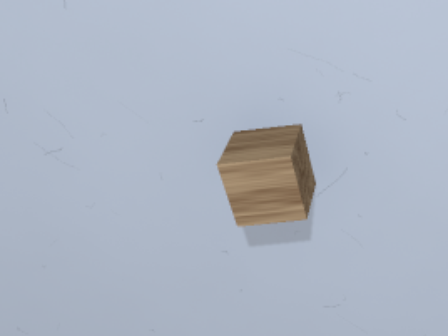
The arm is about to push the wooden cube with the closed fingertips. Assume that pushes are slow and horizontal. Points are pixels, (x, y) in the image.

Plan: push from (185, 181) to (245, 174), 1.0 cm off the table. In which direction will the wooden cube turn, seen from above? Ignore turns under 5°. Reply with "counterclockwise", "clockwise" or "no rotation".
no rotation

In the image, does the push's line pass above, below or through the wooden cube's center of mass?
Through it

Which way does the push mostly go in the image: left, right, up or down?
right
